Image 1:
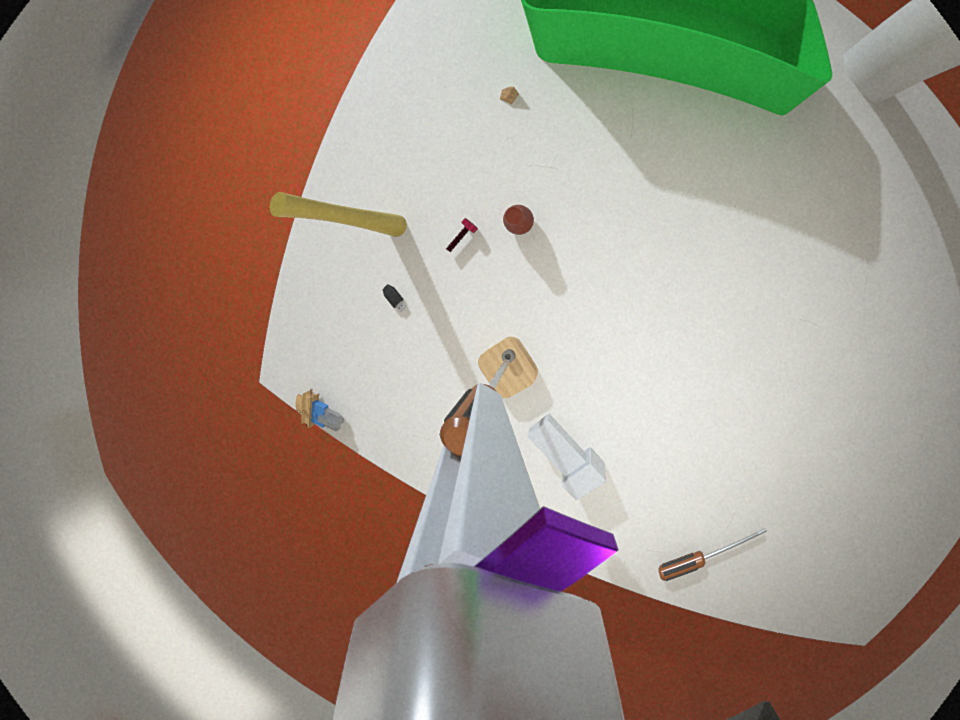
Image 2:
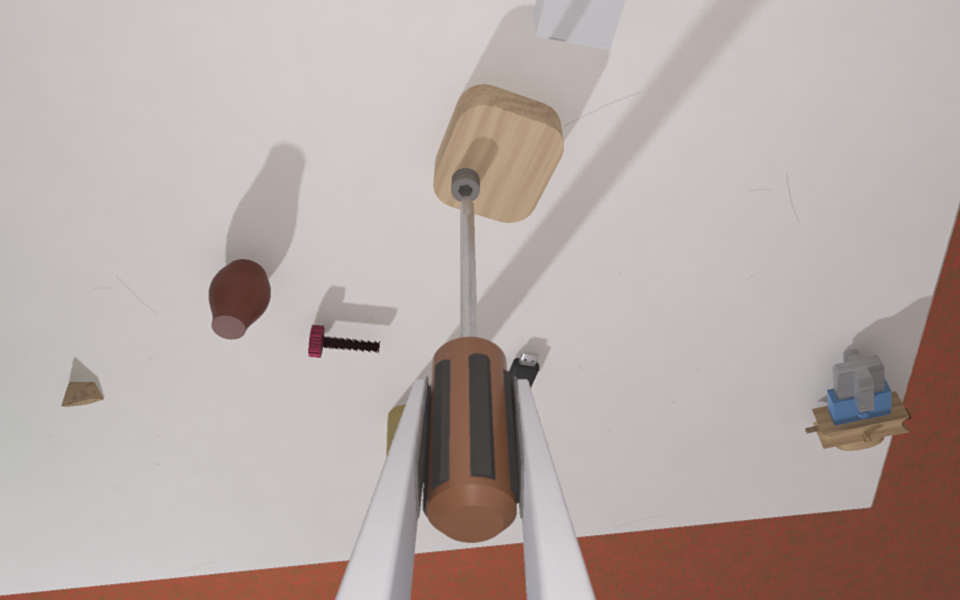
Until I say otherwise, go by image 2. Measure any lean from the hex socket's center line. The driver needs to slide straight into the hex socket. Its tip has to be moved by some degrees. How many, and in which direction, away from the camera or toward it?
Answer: 3 degrees, toward the camera.

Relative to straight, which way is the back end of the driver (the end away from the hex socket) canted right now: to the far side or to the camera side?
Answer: Camera side

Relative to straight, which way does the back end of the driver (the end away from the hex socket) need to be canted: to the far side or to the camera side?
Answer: Far side

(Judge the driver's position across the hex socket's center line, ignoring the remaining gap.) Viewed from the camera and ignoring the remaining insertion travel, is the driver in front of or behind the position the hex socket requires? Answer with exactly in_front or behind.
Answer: in_front

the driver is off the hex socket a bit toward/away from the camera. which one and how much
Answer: toward, 1.9 mm
